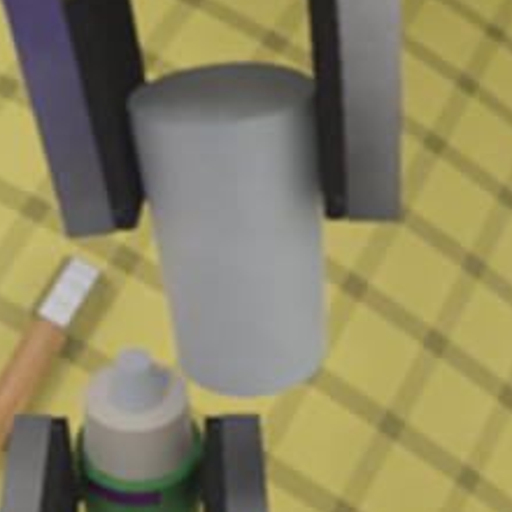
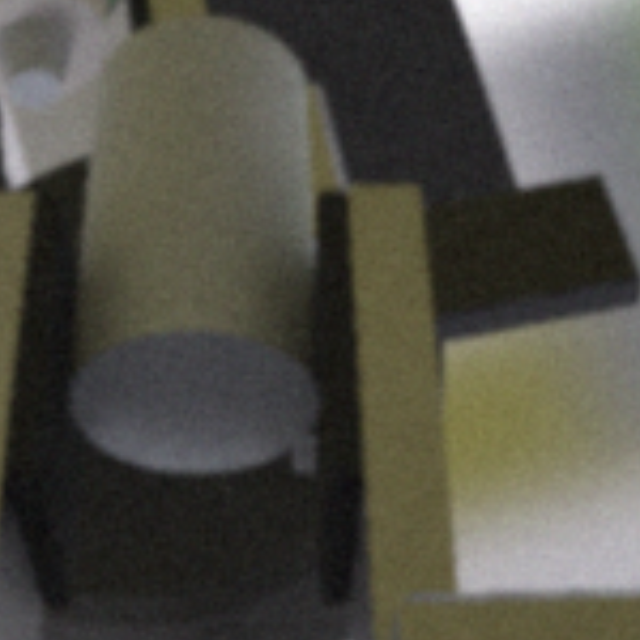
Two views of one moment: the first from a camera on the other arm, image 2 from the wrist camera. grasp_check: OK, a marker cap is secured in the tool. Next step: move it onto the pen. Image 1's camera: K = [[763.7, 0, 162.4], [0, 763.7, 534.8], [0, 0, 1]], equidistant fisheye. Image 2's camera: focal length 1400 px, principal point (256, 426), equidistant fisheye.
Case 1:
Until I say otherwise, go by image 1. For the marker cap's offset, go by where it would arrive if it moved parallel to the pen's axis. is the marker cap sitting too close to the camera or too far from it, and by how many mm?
too close to the camera, 1 mm
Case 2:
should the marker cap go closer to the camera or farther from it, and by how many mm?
farther from the camera, 1 mm
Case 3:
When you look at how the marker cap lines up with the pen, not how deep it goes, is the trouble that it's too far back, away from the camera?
No
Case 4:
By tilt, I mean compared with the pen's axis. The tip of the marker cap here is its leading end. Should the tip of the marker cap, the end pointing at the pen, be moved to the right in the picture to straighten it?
No
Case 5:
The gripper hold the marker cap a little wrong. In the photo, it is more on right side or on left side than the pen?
Right side
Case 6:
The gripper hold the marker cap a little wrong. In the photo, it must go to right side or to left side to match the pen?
Left side
